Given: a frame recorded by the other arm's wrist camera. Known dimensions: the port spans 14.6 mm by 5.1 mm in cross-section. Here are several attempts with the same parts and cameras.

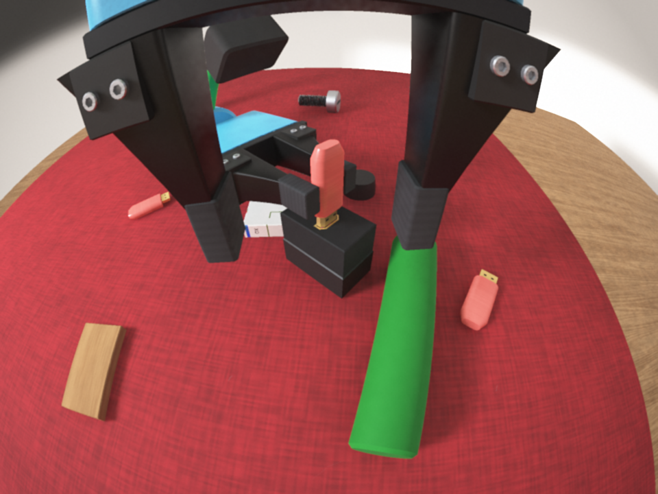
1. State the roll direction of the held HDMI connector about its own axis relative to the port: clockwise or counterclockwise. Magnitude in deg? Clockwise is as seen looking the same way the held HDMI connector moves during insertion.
0 degrees
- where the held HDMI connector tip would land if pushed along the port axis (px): [328, 221]
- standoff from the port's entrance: 0.2 mm

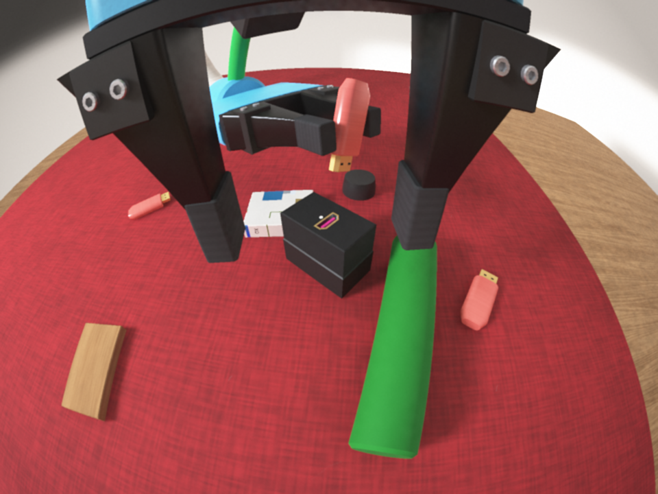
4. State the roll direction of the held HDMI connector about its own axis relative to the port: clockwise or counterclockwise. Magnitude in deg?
clockwise, 2 degrees
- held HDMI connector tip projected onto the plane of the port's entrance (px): [339, 214]
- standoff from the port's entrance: 29.8 mm

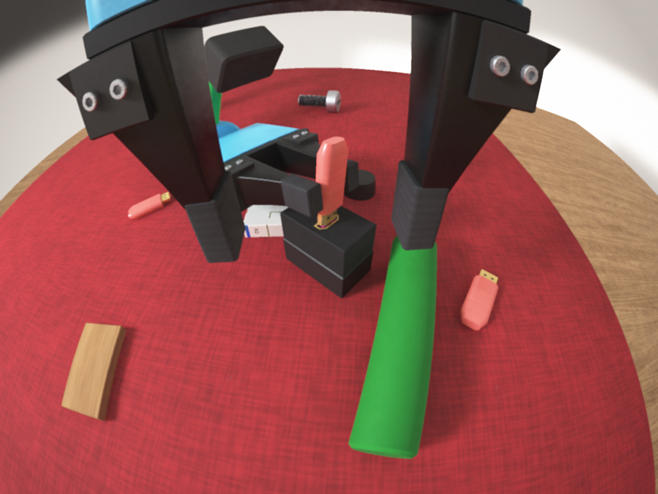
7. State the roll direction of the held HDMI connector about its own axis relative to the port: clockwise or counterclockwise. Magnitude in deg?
counterclockwise, 6 degrees
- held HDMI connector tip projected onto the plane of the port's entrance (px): [327, 221]
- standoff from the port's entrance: 0.8 mm

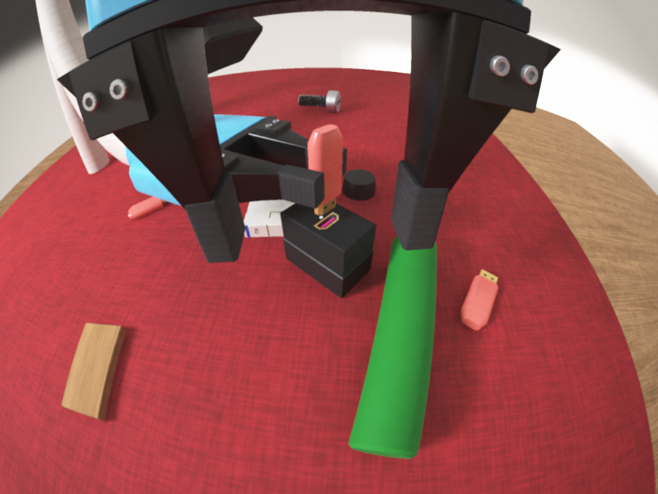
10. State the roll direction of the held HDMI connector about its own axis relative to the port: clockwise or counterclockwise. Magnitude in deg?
clockwise, 2 degrees
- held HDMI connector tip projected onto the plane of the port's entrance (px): [326, 219]
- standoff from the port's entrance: 7.5 mm
